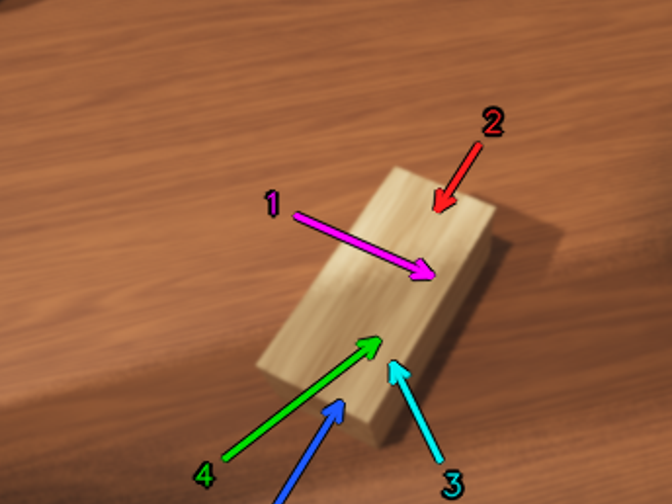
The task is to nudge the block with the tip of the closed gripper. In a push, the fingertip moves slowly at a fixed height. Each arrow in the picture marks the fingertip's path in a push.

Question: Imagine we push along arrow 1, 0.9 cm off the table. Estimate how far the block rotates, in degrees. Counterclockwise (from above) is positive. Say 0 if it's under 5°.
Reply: -45
